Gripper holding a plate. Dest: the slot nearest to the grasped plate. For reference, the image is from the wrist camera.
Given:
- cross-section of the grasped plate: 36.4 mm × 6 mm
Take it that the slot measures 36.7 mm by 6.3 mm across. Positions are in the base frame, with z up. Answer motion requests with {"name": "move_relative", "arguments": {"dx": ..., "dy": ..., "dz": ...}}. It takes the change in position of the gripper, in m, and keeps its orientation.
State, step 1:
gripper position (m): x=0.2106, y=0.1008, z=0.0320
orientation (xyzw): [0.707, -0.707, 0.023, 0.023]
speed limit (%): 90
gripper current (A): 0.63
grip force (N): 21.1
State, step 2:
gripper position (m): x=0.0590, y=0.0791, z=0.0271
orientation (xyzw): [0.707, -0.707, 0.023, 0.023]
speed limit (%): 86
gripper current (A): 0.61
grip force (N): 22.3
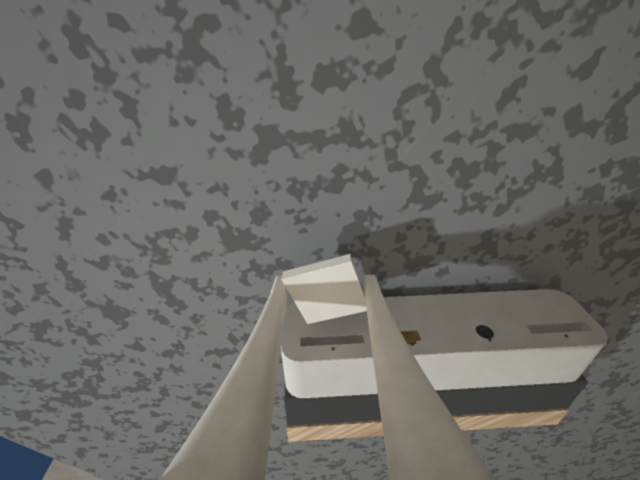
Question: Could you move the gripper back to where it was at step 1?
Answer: {"name": "move_relative", "arguments": {"dx": 0.1516, "dy": 0.0217, "dz": 0.0049}}
